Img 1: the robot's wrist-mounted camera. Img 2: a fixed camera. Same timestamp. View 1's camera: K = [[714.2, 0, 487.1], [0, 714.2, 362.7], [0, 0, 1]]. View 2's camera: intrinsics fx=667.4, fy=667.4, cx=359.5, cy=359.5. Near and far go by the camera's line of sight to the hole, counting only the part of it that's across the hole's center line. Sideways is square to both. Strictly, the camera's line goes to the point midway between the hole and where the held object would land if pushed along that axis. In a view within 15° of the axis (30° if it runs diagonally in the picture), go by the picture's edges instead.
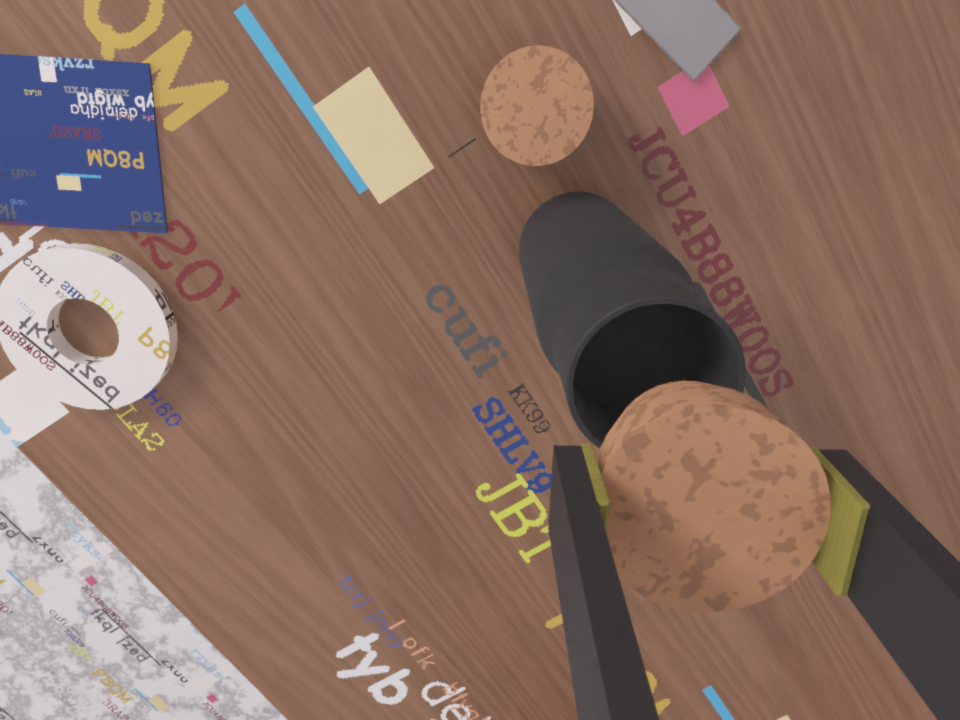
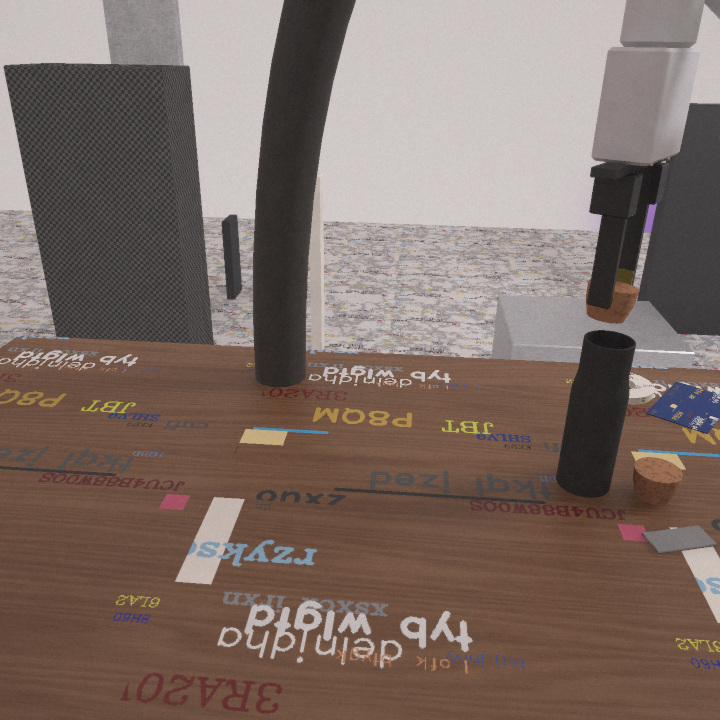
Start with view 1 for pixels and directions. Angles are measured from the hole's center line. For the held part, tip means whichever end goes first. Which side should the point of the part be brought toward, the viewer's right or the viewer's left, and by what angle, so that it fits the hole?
The viewer's left, 4°

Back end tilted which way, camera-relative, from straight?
Toward the camera.

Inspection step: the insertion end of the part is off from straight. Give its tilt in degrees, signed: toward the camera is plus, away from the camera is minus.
-6°

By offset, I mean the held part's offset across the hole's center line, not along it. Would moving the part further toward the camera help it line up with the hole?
Yes

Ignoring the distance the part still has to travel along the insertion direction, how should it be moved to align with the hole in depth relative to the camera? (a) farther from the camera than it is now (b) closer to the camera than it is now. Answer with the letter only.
b

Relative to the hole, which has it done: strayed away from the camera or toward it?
away
